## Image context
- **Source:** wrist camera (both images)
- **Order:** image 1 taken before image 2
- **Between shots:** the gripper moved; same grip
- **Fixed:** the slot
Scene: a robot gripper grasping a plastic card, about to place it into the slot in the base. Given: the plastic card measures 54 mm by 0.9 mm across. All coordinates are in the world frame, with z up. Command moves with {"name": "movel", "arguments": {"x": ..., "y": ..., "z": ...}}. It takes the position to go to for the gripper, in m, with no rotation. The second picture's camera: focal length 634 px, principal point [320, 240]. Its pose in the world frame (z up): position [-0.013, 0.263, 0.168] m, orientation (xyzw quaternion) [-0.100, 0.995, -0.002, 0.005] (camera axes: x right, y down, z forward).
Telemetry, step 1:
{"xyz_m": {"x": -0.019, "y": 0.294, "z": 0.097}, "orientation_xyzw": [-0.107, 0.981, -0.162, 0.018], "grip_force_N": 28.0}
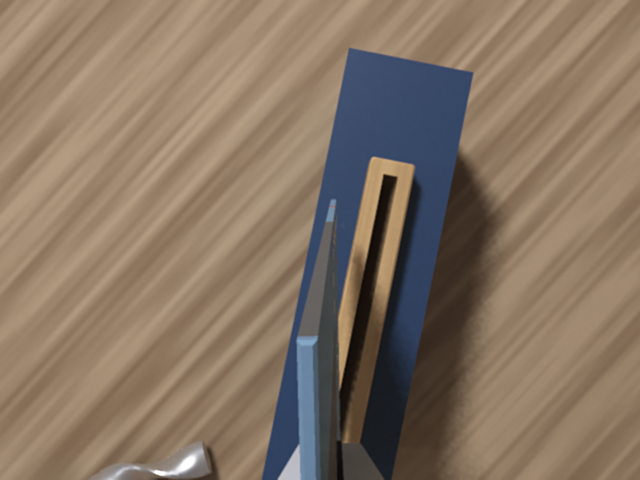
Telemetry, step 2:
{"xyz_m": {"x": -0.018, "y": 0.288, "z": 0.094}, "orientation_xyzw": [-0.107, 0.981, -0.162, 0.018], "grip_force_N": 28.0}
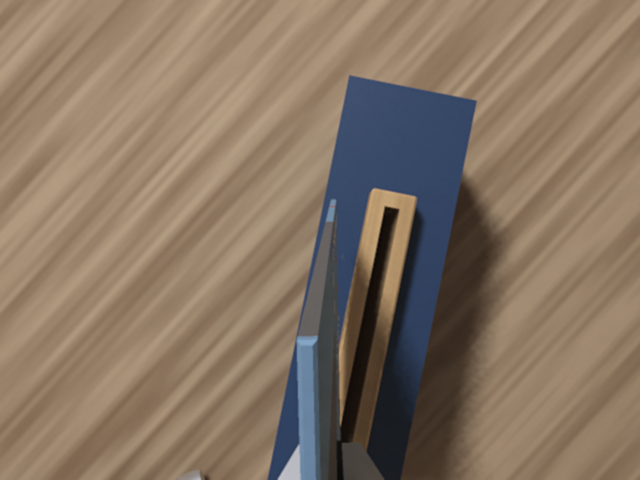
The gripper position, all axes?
{"x": -0.018, "y": 0.288, "z": 0.094}
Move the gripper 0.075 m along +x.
{"name": "movel", "arguments": {"x": 0.057, "y": 0.288, "z": 0.094}}
